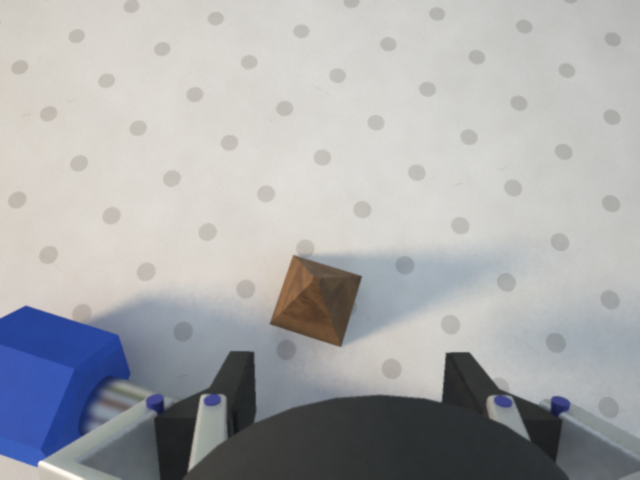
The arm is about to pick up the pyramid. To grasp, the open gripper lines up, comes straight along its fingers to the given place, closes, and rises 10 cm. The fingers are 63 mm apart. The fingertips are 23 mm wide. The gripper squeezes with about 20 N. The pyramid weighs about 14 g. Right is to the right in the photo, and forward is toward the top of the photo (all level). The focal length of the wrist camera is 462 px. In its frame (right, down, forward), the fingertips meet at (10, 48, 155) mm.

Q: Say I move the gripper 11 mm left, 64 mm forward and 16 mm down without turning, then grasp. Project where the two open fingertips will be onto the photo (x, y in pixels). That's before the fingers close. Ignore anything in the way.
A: (238, 215) and (393, 216)

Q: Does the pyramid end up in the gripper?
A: No

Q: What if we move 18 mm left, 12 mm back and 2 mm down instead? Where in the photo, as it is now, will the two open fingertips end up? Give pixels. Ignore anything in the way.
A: (200, 419) and (388, 420)

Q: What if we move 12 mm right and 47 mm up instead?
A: (279, 389) and (543, 390)

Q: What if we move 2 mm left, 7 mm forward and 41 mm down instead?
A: (264, 360) and (412, 361)

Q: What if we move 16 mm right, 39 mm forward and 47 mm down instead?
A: (306, 287) and (444, 288)
